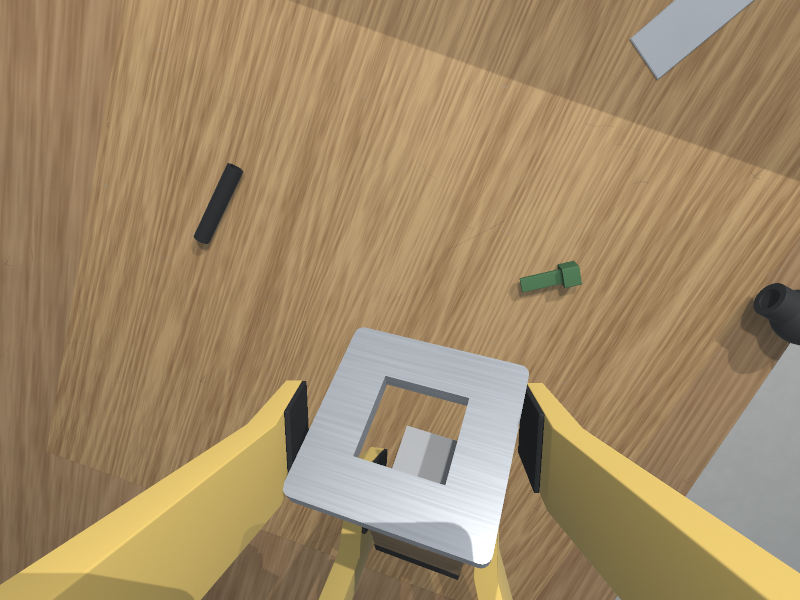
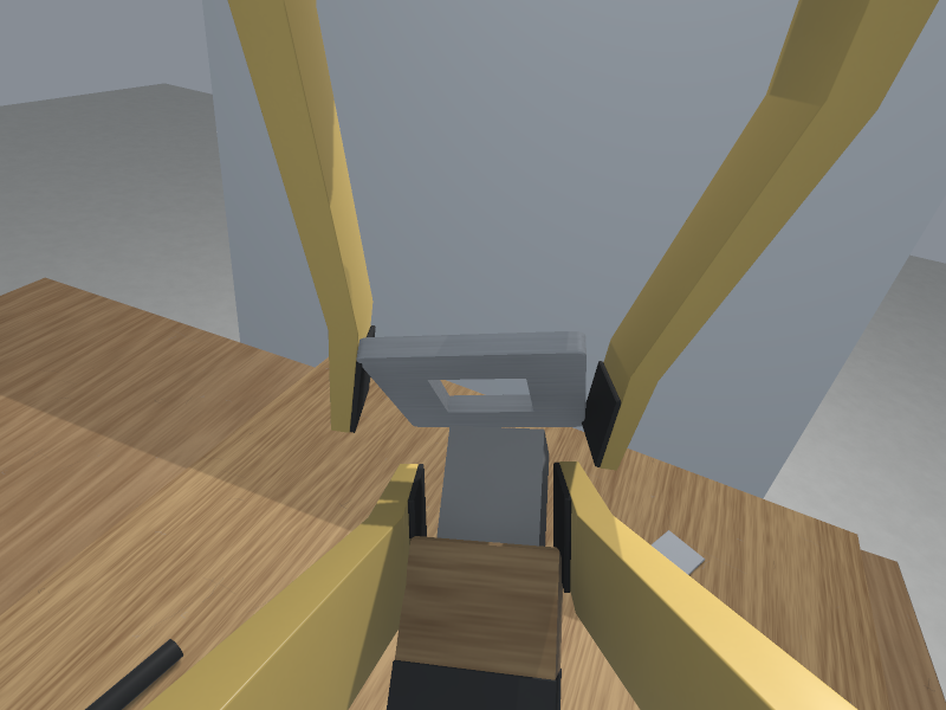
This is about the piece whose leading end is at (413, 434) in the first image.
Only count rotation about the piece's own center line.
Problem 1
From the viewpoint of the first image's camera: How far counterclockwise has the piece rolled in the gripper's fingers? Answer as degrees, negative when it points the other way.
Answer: -18
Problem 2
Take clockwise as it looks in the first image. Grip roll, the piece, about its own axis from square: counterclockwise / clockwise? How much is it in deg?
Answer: clockwise, 18°
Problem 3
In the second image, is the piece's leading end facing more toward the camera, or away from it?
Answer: toward
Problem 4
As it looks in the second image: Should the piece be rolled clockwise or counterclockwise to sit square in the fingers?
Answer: clockwise
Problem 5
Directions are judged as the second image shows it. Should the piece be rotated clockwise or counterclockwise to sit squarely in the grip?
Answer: clockwise
